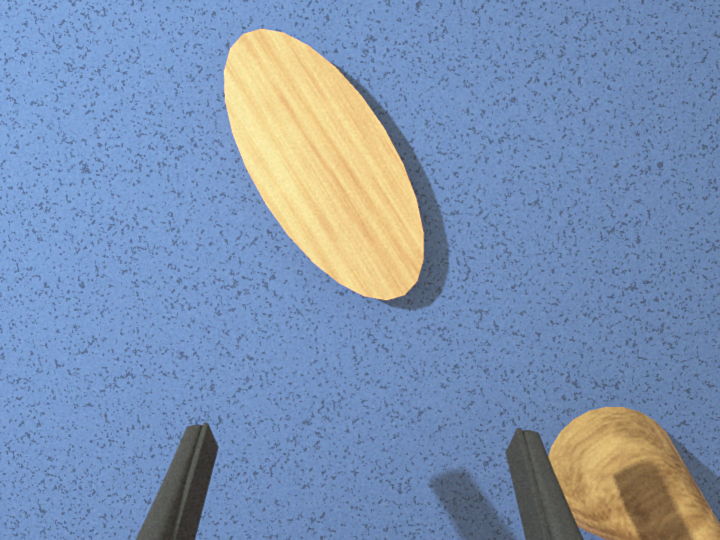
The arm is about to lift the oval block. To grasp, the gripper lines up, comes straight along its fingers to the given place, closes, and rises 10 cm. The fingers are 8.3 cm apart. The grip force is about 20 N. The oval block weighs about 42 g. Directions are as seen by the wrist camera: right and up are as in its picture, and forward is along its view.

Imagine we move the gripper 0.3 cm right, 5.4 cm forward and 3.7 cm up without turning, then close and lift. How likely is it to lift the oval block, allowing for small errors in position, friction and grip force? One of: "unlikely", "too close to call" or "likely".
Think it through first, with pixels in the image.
Open fingertips: (264, 293) and (472, 296)
Their height above the table: 2.2 cm
Way in: clear.
Between the pads: nothing. They close 0.8 cm short of it.
Answer: unlikely

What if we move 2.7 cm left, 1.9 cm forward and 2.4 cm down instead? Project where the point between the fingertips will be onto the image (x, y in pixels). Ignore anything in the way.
(278, 490)
